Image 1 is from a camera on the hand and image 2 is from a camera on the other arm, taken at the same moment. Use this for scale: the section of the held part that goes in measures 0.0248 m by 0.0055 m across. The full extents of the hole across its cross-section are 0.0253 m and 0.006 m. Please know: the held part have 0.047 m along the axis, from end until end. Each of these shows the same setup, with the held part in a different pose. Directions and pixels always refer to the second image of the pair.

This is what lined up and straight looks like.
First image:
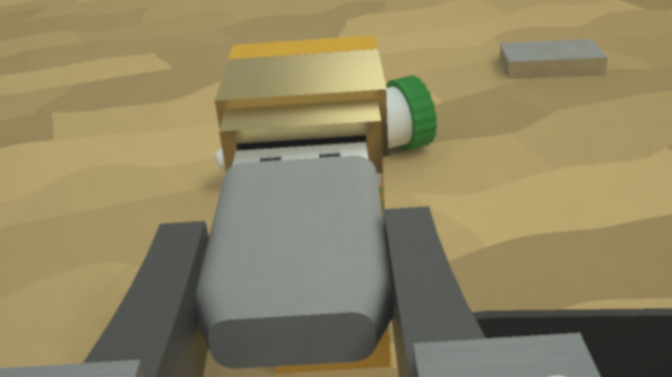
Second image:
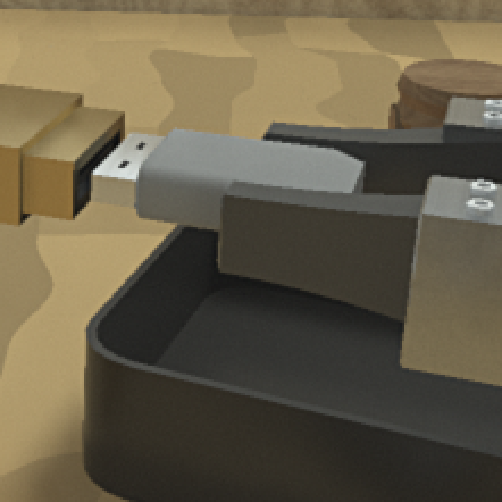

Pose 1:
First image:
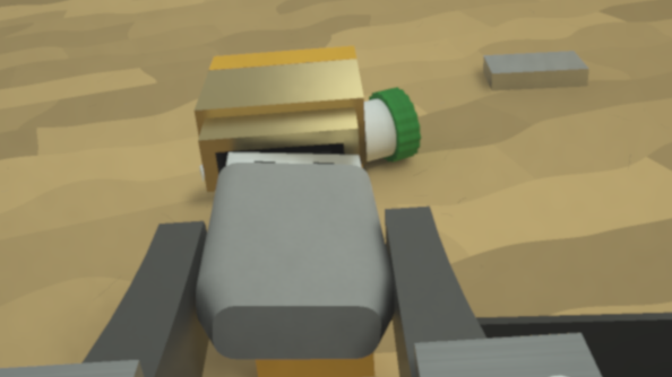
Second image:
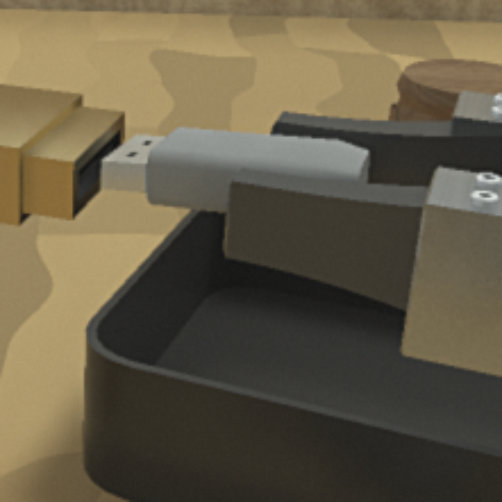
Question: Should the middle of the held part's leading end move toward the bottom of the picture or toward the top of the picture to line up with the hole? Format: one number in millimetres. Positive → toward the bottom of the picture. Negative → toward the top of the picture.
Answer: +1.2
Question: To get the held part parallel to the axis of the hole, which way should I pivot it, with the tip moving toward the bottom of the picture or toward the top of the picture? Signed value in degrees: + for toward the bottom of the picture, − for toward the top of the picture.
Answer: -3
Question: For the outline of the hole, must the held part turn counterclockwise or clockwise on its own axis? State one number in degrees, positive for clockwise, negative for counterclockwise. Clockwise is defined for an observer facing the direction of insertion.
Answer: -7
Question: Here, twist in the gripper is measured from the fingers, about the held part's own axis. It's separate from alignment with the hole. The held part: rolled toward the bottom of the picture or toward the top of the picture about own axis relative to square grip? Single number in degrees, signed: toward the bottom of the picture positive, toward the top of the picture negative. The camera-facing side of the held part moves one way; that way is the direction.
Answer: -7
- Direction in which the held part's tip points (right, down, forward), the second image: [-0.94, -0.09, 0.34]
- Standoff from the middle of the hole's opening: 2.9 mm

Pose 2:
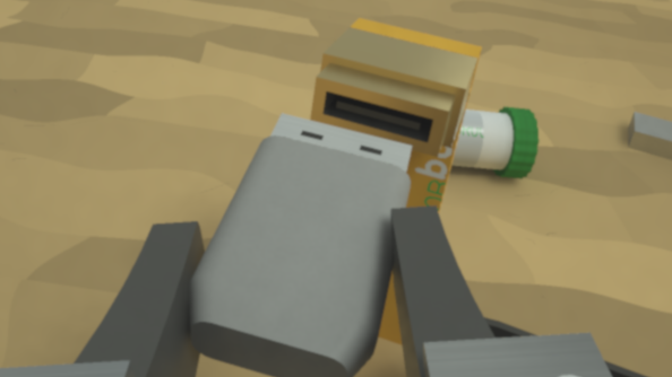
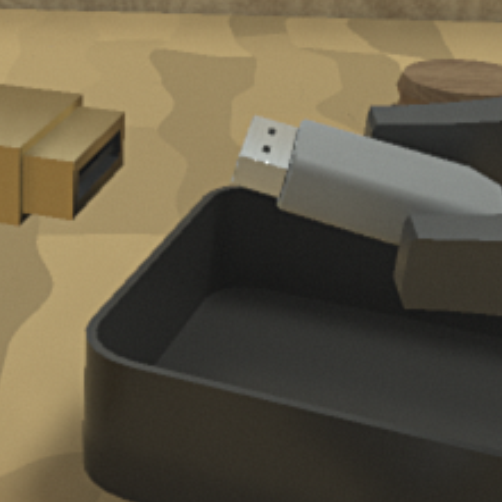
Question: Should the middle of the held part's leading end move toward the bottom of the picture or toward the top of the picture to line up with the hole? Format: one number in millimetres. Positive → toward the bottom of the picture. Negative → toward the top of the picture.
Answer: +6.8
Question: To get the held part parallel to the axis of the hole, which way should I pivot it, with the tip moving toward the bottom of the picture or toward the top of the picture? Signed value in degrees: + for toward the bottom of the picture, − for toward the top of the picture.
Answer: +9
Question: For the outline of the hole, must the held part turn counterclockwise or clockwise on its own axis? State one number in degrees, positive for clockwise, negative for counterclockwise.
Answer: -2
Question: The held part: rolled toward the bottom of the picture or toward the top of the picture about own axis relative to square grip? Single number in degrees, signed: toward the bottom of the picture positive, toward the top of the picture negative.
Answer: -11
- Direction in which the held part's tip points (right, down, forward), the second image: [-0.94, -0.30, 0.18]
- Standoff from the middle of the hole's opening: 27.8 mm

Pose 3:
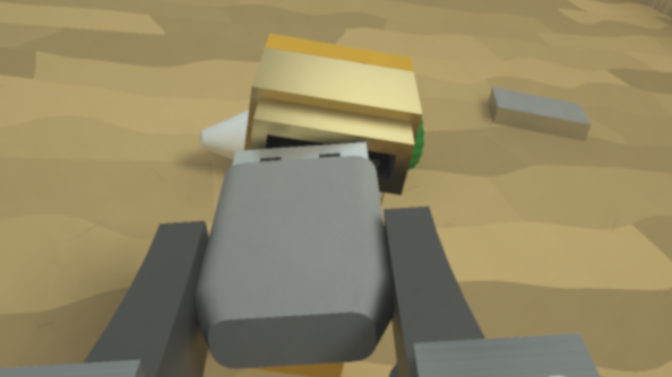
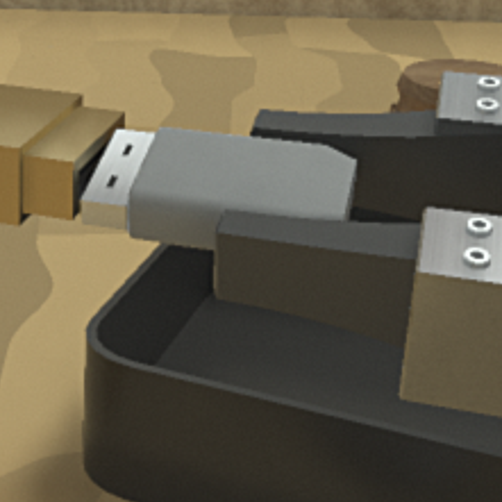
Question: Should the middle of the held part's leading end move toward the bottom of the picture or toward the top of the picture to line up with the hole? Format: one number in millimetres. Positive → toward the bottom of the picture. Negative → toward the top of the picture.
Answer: -2.2
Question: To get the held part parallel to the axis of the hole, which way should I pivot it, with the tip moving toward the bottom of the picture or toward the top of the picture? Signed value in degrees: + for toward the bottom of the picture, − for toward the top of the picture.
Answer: -1
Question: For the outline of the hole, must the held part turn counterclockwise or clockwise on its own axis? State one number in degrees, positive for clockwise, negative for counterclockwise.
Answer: +13
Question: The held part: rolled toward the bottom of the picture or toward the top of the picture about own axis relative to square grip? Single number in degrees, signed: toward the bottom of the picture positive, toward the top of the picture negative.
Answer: 0
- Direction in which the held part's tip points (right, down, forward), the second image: [-0.94, -0.12, 0.32]
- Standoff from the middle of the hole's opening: 1.6 mm

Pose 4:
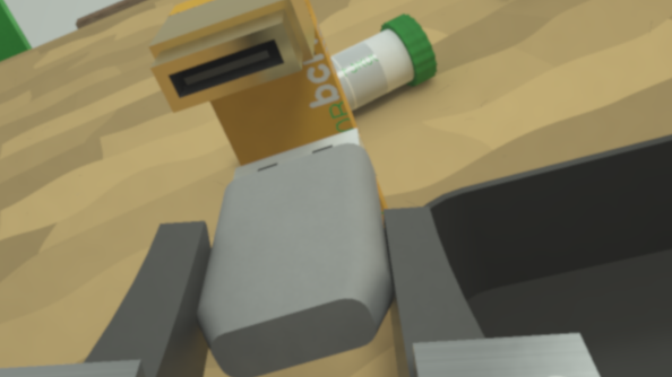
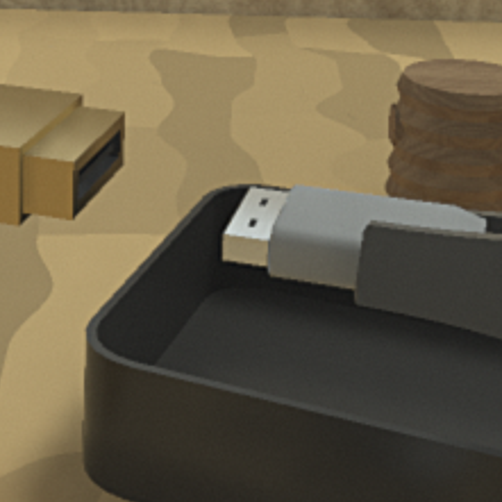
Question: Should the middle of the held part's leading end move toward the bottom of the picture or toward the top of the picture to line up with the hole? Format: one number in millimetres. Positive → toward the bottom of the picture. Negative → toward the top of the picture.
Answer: -7.4
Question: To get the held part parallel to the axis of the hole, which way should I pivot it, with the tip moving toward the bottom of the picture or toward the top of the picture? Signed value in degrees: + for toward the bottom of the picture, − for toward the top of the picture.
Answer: 0
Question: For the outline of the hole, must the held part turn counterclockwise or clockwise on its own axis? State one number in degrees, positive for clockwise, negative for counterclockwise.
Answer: +1
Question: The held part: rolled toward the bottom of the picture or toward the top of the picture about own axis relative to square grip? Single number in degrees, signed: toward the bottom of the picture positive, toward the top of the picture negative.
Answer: +16
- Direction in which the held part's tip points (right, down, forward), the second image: [-0.93, -0.13, 0.35]
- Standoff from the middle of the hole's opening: 25.0 mm

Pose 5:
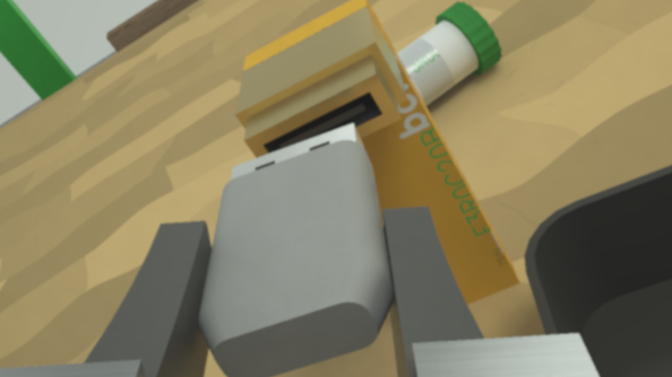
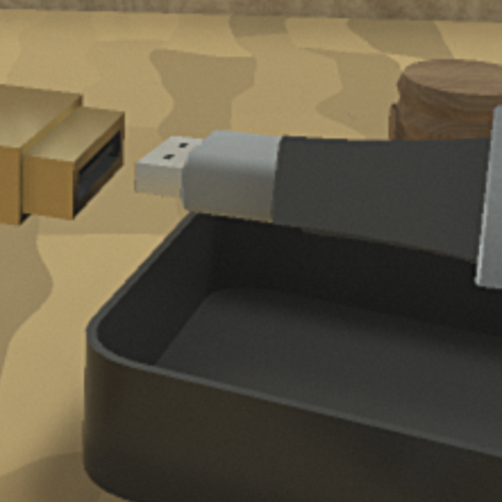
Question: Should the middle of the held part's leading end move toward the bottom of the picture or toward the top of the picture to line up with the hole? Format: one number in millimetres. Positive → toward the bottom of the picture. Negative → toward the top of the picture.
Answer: +1.7
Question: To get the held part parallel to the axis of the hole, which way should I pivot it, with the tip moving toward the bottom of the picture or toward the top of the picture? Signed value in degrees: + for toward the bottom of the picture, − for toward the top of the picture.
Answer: -1
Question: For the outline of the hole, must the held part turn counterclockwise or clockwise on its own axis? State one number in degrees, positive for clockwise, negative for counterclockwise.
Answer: -7
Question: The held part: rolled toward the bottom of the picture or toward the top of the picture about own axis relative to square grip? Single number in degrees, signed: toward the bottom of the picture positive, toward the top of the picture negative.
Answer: +18
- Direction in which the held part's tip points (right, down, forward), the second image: [-0.93, -0.13, 0.35]
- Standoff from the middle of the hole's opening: 11.8 mm
